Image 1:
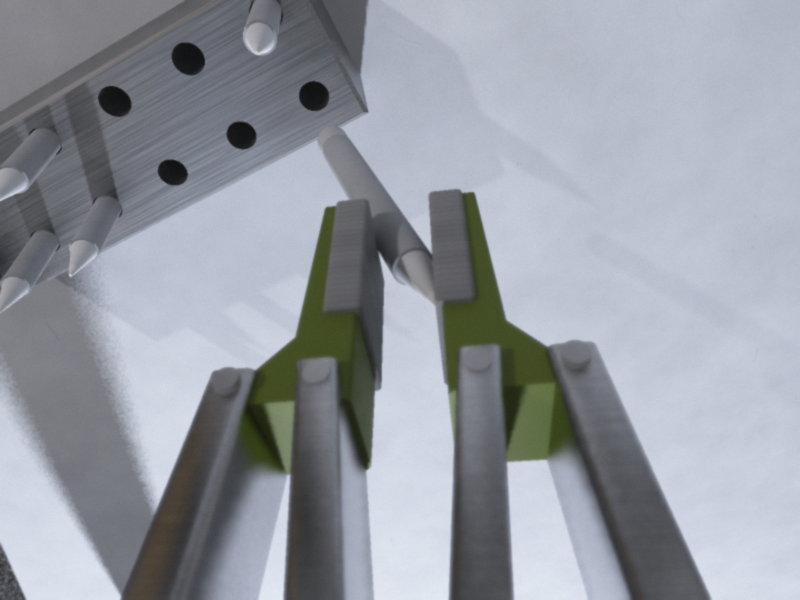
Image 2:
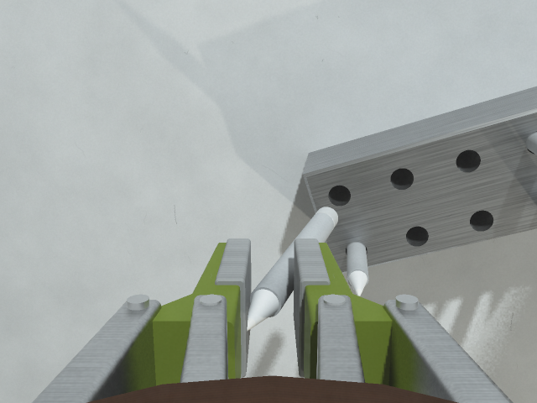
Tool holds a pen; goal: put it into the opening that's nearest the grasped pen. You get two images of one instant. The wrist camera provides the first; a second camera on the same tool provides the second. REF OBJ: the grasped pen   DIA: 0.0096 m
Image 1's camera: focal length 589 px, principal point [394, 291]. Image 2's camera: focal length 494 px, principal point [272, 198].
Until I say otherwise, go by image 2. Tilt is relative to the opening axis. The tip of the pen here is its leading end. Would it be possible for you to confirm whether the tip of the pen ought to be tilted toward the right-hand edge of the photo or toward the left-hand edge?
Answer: It ought to be tilted toward the left-hand edge.

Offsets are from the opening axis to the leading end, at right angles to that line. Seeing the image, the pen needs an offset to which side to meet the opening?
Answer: The right

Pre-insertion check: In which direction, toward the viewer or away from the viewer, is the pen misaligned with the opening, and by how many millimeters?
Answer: Toward the viewer, 2.2 mm
